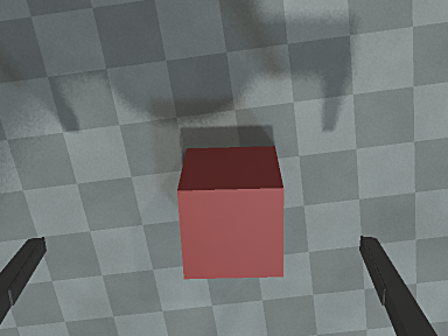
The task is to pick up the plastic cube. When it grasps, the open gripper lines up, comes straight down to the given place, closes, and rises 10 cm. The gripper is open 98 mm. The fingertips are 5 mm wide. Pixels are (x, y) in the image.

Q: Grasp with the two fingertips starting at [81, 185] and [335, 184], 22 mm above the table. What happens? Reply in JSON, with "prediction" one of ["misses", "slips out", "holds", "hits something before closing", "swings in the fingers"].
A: {"prediction": "holds"}
